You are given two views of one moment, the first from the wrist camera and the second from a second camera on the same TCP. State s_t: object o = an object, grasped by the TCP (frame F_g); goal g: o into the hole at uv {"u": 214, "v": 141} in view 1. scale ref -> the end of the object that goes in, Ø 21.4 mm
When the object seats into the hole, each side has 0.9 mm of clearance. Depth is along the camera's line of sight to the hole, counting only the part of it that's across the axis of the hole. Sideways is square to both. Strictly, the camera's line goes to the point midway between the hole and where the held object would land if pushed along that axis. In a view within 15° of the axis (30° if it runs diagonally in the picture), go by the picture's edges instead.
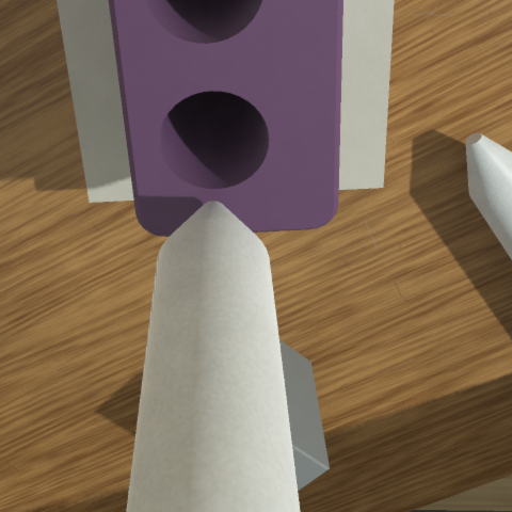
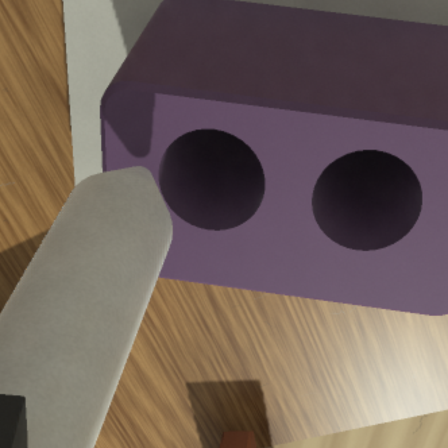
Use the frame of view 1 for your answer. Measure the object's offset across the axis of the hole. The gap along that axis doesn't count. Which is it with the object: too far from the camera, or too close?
Too far from the camera, 15 mm.

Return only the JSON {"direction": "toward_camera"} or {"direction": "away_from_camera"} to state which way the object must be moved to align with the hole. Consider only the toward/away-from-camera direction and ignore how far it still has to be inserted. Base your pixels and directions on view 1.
{"direction": "toward_camera"}

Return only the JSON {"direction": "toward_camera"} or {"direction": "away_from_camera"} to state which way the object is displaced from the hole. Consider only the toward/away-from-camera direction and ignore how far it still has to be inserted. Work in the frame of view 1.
{"direction": "away_from_camera"}
